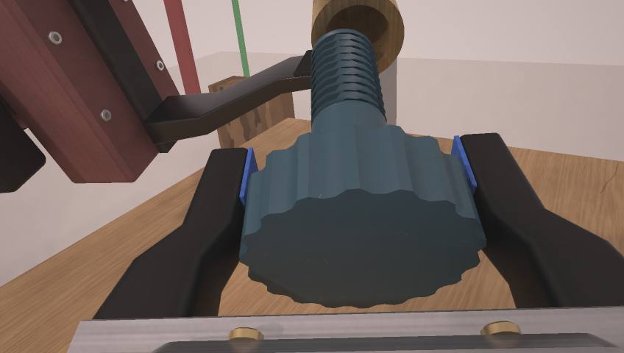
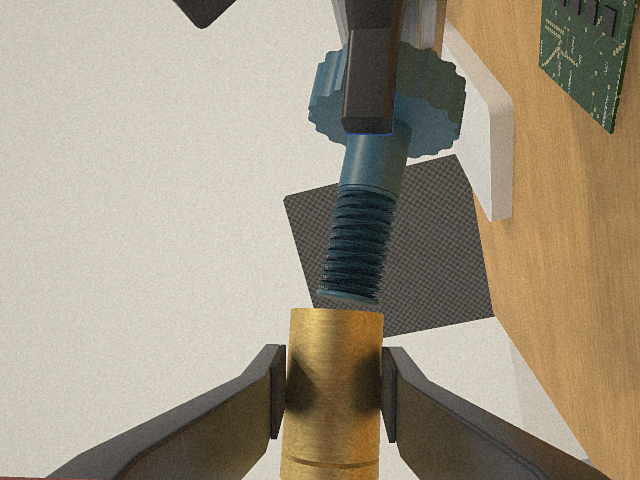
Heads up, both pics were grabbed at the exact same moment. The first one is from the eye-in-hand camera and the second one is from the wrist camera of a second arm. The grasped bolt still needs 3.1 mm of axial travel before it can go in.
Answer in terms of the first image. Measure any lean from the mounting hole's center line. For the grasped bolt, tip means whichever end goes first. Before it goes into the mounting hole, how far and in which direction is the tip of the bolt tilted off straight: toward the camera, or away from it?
9° toward the camera
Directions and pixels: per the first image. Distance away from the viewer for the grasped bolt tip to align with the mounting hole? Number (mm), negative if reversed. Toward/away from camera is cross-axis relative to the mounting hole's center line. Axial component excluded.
-3.4
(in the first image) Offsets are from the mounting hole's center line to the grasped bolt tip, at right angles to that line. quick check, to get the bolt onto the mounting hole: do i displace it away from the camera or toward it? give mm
toward the camera, 3.4 mm
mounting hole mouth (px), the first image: (357, 38)
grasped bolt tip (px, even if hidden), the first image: (342, 56)
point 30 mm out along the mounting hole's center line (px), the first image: (364, 88)
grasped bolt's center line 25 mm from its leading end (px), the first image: (347, 110)
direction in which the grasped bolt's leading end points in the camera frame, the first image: [0.00, -0.77, 0.64]
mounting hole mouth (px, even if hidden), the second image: (336, 311)
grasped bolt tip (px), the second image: (347, 300)
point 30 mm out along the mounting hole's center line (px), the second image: (341, 217)
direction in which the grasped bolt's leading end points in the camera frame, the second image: [-0.20, 0.96, -0.17]
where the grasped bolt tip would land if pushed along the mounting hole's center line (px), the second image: (347, 311)
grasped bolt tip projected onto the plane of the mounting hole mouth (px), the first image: (342, 51)
